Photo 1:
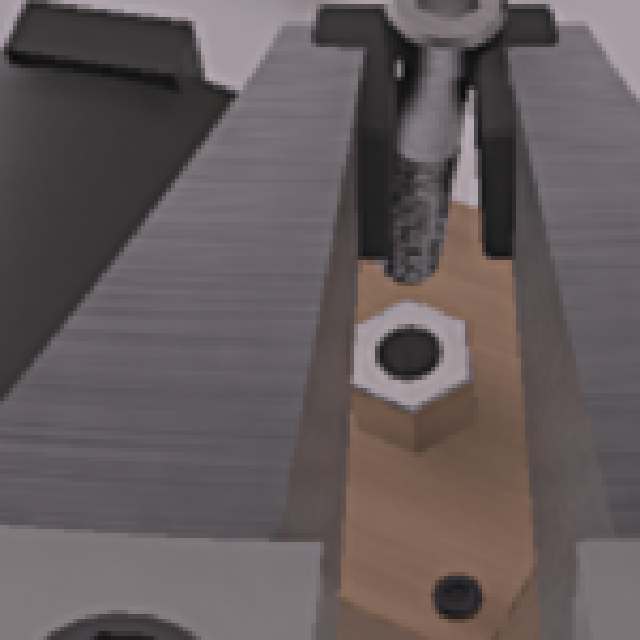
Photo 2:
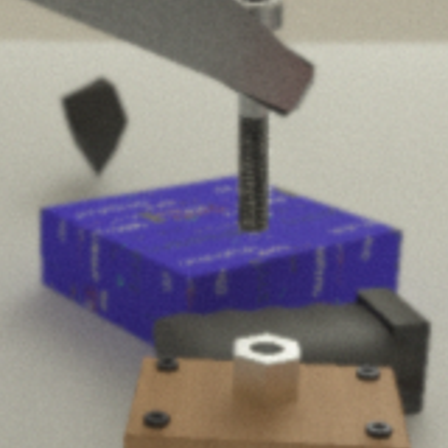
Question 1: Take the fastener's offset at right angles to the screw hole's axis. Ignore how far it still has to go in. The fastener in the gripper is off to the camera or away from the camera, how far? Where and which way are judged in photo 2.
To the camera, 4 mm.

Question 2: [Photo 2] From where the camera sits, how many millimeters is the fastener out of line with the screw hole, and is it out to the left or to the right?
4 mm, to the left

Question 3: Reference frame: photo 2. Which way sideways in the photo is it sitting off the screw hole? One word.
left

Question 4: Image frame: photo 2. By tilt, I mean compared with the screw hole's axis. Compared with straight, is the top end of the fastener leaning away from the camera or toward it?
Toward

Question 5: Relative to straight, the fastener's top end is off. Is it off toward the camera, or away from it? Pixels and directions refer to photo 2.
toward

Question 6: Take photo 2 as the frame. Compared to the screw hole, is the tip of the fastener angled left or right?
Right.

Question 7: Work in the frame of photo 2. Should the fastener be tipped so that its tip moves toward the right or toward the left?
Its tip should move toward the left.
